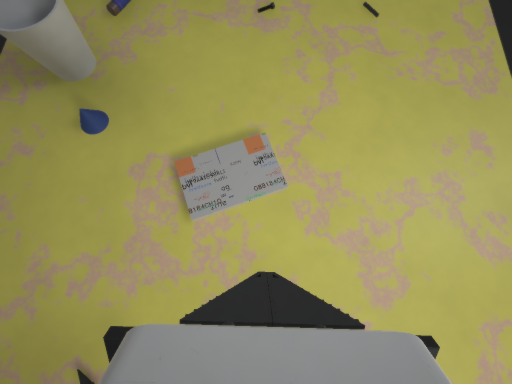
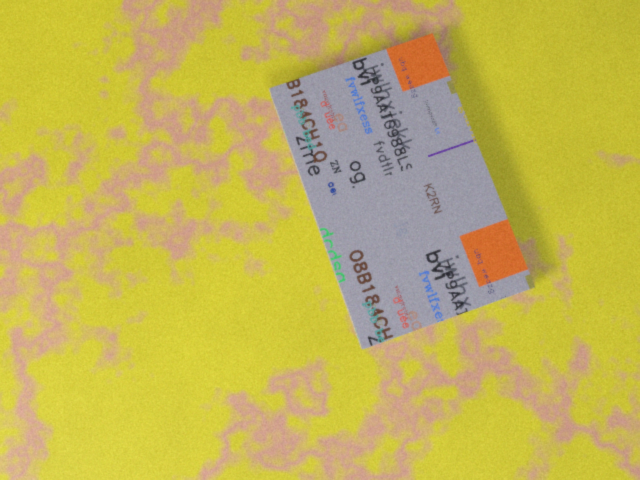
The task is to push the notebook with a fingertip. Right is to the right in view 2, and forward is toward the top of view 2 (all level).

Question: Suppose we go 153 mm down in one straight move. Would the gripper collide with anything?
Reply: No
